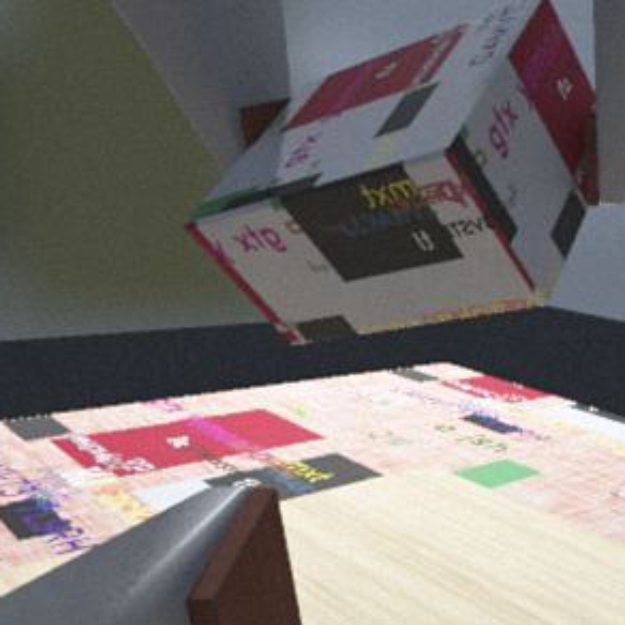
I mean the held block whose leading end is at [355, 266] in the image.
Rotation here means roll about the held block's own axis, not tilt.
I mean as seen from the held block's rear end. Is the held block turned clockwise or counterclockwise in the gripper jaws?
clockwise
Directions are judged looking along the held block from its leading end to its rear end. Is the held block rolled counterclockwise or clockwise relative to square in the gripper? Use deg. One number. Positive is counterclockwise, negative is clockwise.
19.2
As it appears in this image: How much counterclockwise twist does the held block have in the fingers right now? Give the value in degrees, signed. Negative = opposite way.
19.2
